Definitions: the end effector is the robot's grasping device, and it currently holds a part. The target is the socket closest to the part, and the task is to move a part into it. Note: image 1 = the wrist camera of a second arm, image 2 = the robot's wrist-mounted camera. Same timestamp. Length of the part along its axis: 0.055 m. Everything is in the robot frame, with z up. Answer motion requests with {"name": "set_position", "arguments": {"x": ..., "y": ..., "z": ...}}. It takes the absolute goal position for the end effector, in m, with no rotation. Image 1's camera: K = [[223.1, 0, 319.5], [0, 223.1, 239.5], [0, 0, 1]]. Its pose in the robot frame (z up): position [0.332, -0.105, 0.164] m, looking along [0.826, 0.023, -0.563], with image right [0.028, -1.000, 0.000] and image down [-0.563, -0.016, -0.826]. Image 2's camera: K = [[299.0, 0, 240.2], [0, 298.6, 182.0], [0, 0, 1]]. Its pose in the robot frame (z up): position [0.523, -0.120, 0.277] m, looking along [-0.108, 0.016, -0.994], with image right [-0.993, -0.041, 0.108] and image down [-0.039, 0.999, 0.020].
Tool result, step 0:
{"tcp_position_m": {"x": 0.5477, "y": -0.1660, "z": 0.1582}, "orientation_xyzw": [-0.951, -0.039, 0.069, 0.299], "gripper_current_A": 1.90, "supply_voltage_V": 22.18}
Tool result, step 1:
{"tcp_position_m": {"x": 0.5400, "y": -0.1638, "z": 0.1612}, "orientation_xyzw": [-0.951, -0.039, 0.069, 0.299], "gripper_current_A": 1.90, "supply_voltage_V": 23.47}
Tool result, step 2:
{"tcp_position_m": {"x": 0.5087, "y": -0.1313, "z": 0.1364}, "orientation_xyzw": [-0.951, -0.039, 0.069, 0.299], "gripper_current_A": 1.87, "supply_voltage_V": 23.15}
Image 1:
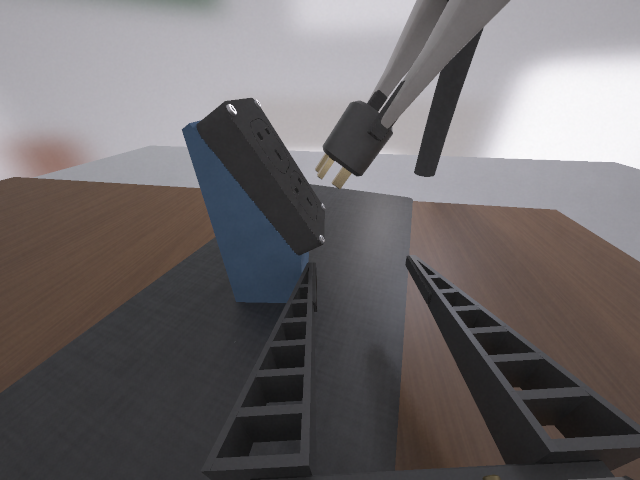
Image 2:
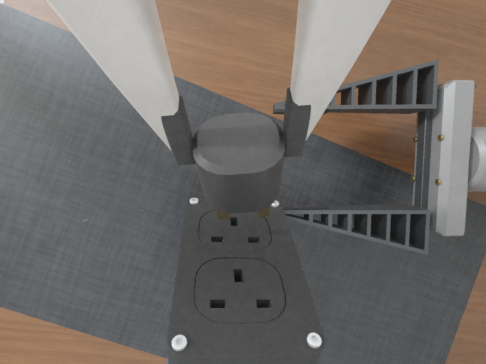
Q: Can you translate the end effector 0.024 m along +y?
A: {"name": "set_position", "arguments": {"x": 0.5087, "y": -0.1073, "z": 0.1364}}
